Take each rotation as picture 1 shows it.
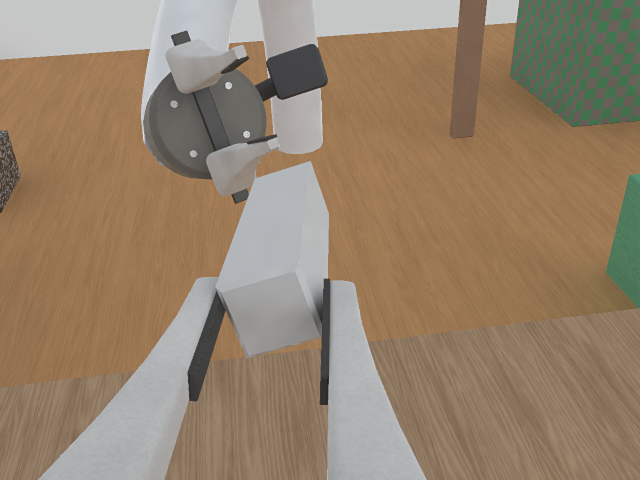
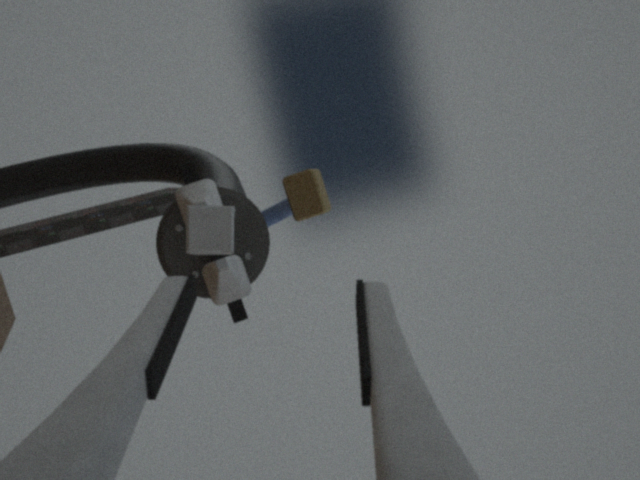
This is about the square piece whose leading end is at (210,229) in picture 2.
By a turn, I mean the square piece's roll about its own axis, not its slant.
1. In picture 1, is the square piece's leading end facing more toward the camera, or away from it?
away
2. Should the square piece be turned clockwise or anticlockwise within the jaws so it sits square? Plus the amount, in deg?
clockwise, 20 deg
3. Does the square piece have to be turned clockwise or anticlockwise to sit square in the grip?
clockwise
